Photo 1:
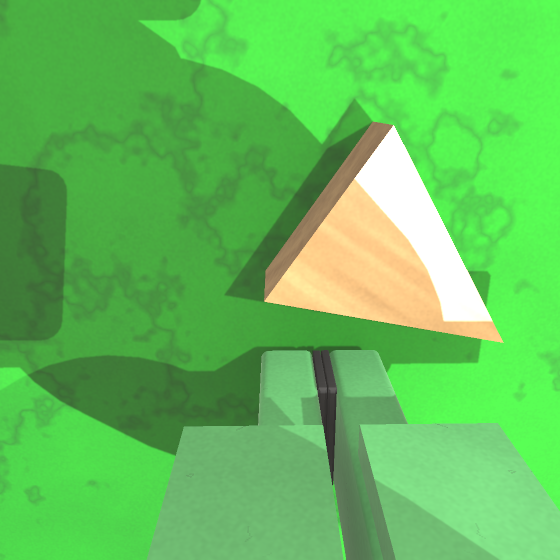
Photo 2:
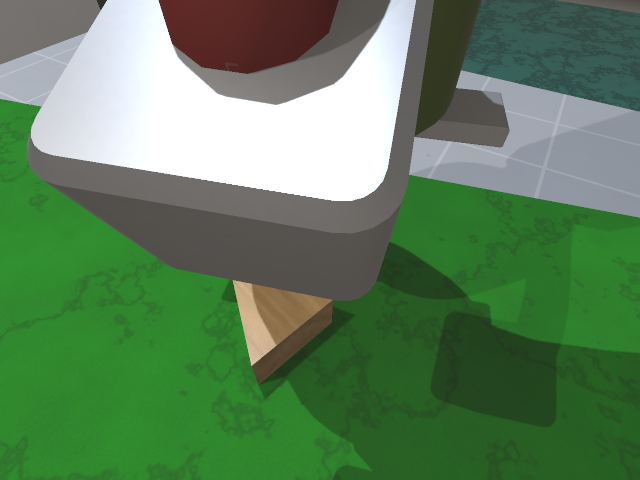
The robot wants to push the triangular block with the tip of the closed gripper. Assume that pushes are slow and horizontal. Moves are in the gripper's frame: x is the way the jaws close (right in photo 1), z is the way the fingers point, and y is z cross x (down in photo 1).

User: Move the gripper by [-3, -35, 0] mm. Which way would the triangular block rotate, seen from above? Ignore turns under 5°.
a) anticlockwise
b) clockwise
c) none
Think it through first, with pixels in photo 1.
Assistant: The push goes from [319, 395] to [310, 249].
In photo 1, it goes mostly up.
The center of mass is at [378, 248]. Projected to the push's height, it's at [374, 243].
The push's line passes left of the center of mass.
Pushing up, left of the center of mass, turns it clockwise.
Answer: b

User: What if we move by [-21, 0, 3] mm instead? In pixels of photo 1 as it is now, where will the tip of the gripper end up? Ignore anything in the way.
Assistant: [229, 389]

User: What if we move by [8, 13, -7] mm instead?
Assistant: [355, 461]
